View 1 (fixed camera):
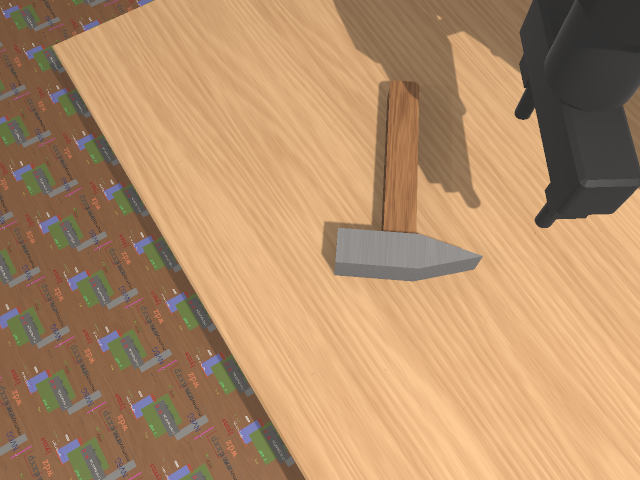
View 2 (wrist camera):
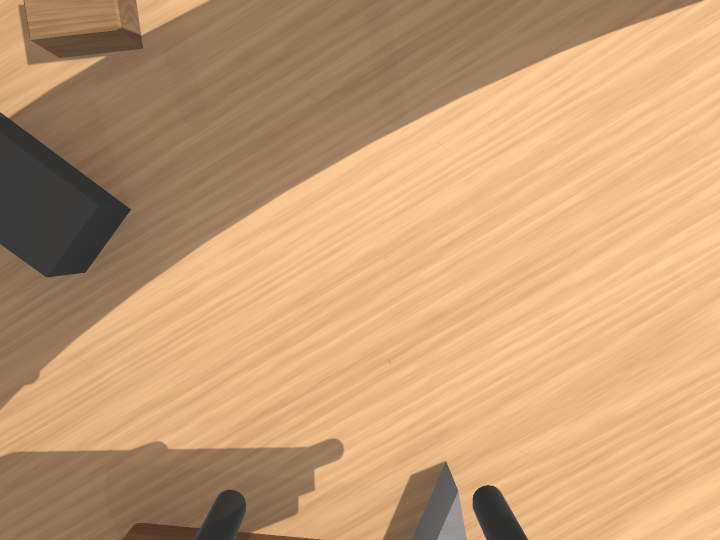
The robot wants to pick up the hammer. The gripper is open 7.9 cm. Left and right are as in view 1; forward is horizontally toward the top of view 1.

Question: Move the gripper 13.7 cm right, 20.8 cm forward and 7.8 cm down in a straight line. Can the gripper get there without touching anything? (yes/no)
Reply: no
